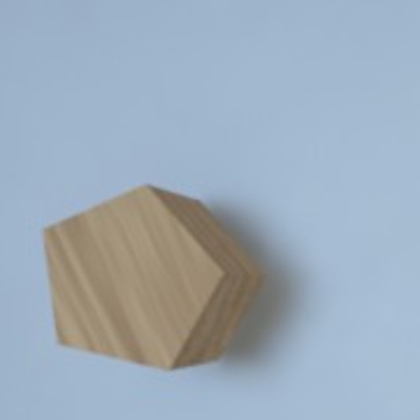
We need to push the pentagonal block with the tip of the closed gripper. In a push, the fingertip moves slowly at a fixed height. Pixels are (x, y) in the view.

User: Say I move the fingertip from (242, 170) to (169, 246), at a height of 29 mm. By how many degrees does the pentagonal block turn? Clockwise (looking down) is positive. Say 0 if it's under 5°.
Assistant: 0
